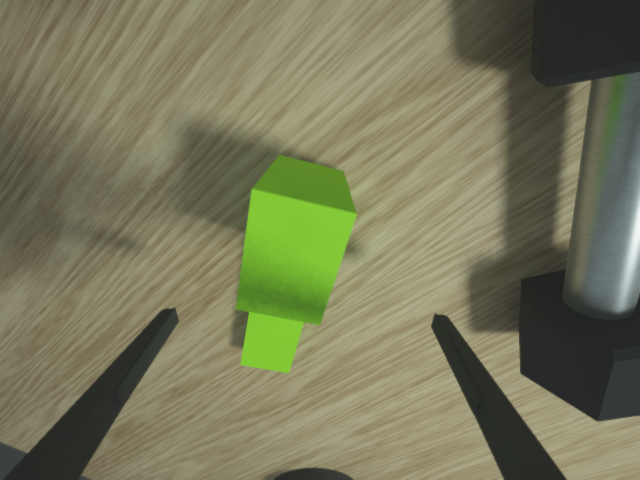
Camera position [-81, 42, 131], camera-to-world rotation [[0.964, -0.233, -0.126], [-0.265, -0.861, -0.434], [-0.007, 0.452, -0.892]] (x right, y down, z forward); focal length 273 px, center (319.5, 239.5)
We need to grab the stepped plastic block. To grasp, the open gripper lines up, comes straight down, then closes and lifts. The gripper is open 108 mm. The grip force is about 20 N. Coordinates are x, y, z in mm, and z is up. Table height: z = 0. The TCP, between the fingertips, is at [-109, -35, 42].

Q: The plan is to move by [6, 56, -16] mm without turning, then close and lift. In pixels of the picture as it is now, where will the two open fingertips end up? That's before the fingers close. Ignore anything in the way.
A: [139, 173] and [419, 180]

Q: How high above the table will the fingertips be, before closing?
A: 26 mm

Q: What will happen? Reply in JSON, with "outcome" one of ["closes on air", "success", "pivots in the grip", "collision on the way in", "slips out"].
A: {"outcome": "success"}
